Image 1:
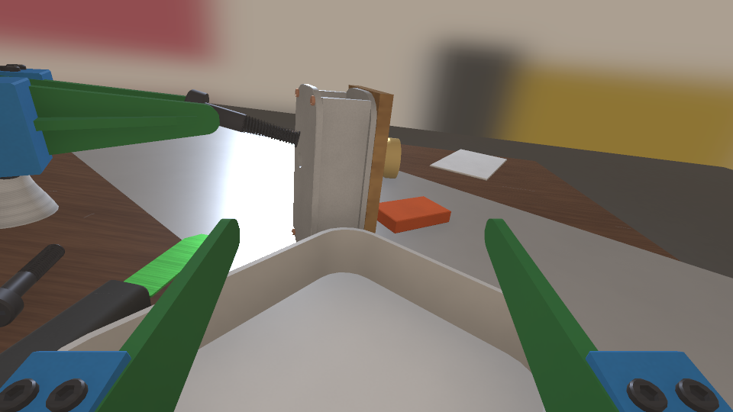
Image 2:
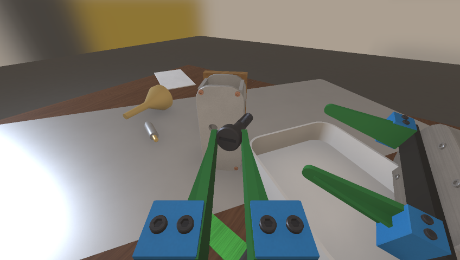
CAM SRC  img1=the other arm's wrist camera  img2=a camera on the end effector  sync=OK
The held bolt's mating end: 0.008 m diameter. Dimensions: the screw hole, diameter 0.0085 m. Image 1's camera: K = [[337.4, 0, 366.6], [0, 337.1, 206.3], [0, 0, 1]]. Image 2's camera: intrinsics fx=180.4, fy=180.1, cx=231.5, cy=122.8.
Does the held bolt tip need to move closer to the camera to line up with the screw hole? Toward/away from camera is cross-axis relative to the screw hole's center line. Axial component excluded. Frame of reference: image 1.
no
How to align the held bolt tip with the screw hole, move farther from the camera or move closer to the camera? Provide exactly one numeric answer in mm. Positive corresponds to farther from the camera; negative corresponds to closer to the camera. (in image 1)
35.4
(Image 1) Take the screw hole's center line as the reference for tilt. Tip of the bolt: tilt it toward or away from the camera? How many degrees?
Away, 10.0°
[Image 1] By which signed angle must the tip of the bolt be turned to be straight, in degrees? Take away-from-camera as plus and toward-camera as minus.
+10.0°
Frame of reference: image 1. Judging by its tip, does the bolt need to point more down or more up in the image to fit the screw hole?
up
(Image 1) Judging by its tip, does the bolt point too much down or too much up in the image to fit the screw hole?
down
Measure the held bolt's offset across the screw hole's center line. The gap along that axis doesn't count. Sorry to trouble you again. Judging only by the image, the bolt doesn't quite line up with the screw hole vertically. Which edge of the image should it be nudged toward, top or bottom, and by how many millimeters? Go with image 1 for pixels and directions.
Bottom, 10.0 mm
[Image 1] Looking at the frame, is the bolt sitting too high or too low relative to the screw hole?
Too high
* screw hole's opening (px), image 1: (300,160)
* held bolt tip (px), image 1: (298,139)
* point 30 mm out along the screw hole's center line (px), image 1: (243,160)
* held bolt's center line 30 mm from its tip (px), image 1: (228,118)
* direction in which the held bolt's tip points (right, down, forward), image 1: [0.93, 0.23, 0.29]
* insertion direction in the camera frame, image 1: [0.91, -0.07, 0.42]
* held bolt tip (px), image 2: (248,117)
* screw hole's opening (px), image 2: (213,127)
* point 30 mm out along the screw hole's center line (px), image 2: (205,149)
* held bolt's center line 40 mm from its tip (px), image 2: (230,136)
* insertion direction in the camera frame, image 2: [0.12, -0.54, 0.83]
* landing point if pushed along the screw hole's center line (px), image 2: (248,111)
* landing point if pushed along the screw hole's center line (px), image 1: (318,139)
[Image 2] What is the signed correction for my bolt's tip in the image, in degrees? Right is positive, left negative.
-15.9°
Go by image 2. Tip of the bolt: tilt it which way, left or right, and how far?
15.9° to the left
